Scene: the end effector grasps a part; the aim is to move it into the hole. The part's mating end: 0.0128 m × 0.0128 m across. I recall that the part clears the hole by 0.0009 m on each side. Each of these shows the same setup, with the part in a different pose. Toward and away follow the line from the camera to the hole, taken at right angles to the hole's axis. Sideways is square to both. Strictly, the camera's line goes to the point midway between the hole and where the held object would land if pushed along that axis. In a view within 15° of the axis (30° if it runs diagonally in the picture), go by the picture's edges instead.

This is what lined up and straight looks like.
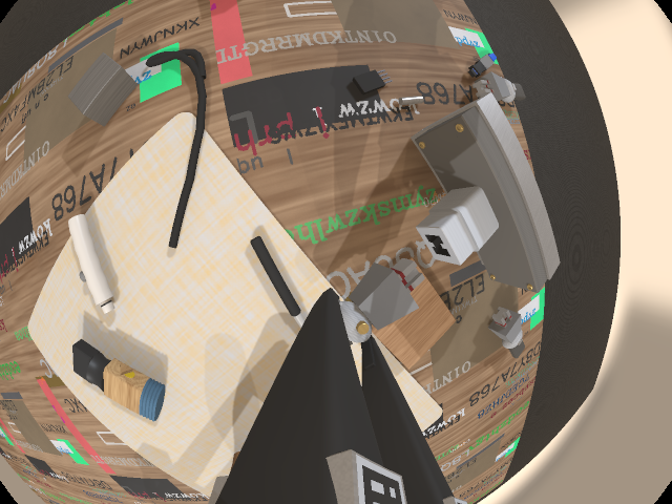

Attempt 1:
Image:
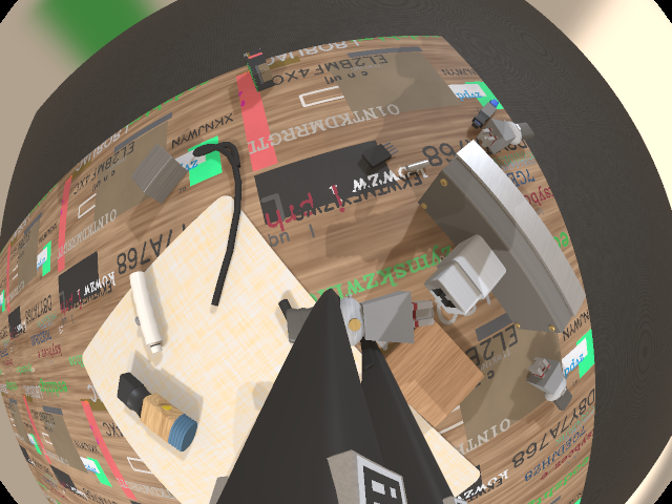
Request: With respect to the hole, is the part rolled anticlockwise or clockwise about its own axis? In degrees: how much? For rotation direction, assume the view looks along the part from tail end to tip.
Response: Clockwise, 4°

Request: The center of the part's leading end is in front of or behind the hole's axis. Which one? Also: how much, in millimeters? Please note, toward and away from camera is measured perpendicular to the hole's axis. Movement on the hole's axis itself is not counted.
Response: In front, 6.6 mm

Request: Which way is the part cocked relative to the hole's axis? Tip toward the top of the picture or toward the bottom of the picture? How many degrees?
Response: Down, 33°
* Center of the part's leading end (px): (429, 311)
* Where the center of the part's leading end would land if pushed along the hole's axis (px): (445, 295)
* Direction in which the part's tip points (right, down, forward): [1.00, -0.08, 0.02]

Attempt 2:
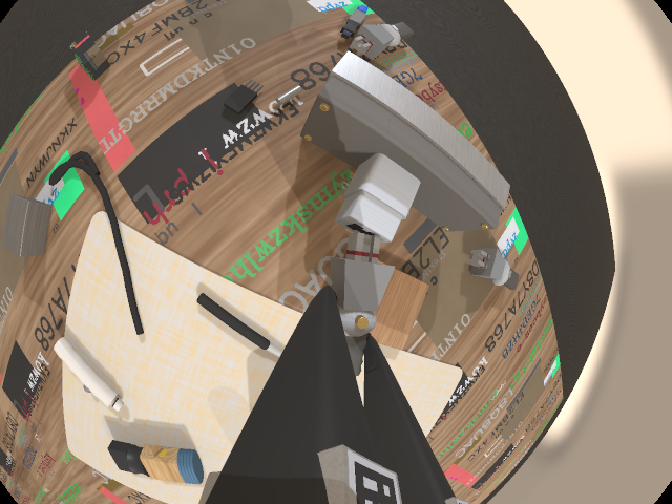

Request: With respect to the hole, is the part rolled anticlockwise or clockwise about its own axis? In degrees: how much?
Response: 0°

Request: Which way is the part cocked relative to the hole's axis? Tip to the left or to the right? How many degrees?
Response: Left, 18°

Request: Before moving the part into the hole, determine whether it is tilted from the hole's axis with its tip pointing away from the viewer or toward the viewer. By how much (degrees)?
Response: Toward, 7°
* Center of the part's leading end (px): (364, 234)
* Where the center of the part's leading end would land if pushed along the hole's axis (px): (366, 231)
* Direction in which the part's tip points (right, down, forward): [0.14, -0.99, 0.01]

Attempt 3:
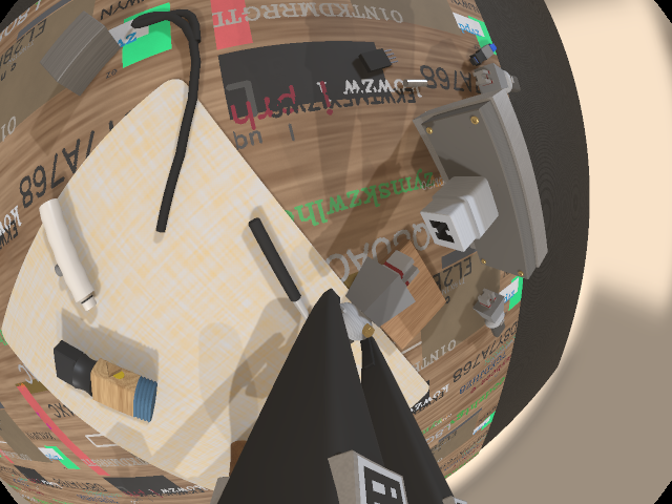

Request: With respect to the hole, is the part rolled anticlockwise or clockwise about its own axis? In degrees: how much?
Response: Clockwise, 13°

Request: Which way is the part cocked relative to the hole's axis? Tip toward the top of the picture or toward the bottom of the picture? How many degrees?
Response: Up, 5°

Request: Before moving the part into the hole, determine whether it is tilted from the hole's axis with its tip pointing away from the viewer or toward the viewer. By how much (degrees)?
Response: Toward, 3°
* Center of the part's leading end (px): (408, 260)
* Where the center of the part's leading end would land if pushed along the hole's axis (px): (440, 229)
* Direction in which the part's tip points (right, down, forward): [0.69, -0.71, 0.12]

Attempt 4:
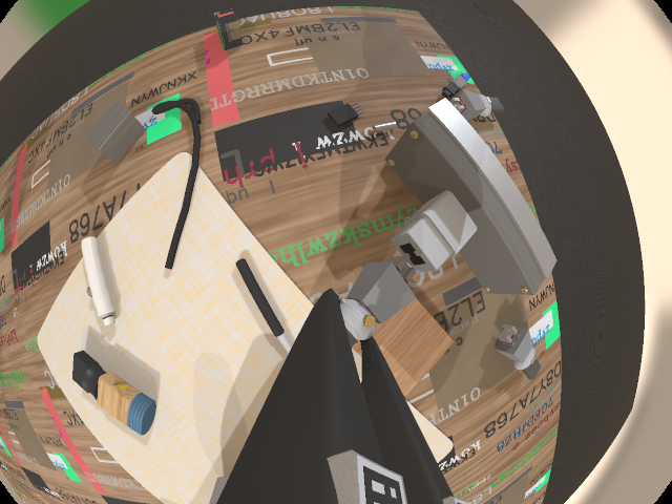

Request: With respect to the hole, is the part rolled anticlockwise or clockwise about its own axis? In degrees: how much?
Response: Clockwise, 13°

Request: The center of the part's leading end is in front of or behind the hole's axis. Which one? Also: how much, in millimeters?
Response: Behind, 9.2 mm

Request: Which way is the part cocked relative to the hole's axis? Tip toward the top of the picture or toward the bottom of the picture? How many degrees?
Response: Up, 5°

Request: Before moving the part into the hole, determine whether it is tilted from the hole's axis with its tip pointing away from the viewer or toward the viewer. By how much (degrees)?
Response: Away, 9°
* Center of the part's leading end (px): (404, 263)
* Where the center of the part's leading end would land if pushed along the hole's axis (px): (408, 259)
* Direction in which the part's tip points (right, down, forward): [0.68, -0.64, 0.35]

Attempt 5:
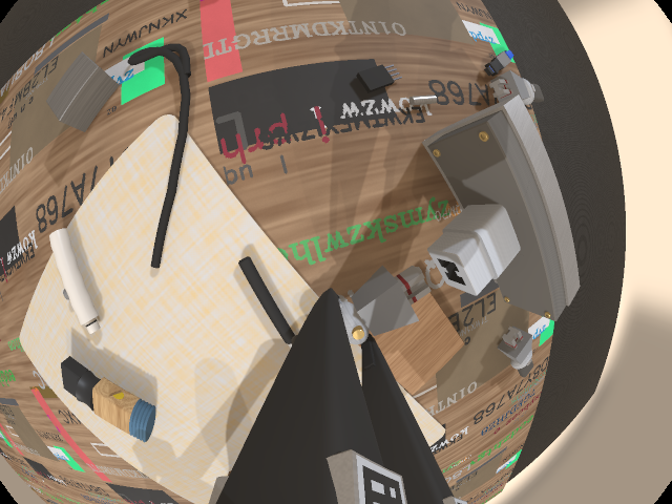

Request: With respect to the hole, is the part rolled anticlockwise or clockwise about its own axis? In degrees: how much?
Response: Clockwise, 3°

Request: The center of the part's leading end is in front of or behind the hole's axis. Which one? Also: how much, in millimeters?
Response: Behind, 10.1 mm

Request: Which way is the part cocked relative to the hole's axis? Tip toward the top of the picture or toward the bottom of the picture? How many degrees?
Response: Down, 8°

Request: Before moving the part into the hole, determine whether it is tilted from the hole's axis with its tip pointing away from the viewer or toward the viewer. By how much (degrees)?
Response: Toward, 5°
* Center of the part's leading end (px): (422, 277)
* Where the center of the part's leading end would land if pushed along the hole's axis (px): (435, 264)
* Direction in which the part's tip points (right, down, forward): [0.84, -0.53, -0.04]

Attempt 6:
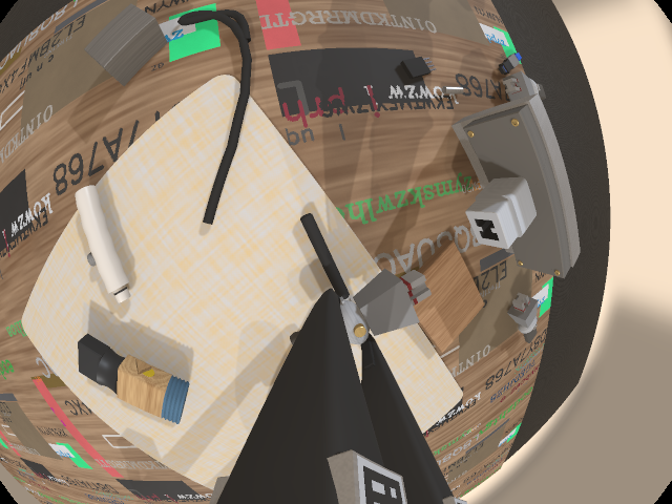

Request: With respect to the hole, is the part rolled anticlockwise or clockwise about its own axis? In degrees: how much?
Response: Anticlockwise, 4°

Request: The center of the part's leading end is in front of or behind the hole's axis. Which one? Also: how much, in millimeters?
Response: Behind, 3.0 mm

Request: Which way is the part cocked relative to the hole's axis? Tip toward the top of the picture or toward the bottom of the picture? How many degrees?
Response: Down, 11°

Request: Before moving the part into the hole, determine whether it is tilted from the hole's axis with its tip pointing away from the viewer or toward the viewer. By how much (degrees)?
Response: 0°
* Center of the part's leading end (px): (422, 281)
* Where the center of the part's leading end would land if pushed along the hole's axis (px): (478, 225)
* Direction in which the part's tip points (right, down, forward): [0.88, -0.47, 0.05]

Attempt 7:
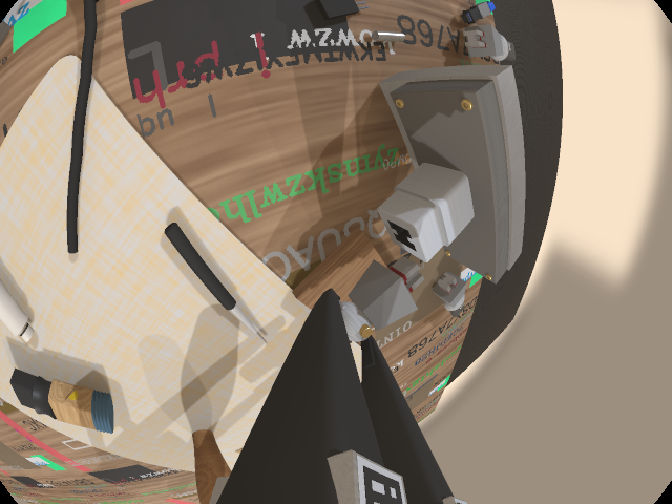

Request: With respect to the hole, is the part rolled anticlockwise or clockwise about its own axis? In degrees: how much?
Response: Anticlockwise, 10°

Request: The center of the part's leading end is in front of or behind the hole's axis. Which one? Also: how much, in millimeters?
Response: Behind, 21.2 mm

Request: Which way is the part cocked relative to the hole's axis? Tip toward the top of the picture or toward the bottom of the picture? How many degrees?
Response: Down, 2°
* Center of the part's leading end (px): (414, 267)
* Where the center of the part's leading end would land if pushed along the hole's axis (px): (414, 267)
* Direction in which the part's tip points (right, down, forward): [0.77, -0.63, 0.11]
